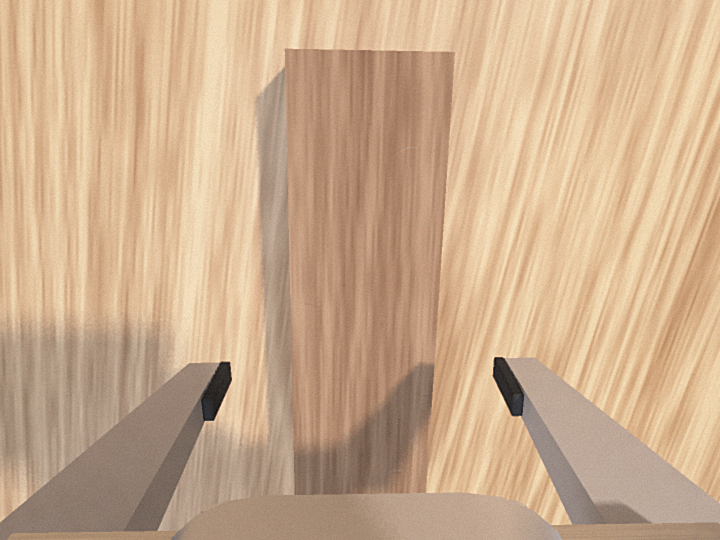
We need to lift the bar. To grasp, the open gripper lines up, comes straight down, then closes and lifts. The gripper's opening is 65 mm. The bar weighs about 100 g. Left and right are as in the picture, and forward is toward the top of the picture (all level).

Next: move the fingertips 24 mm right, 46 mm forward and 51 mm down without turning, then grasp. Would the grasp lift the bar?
No
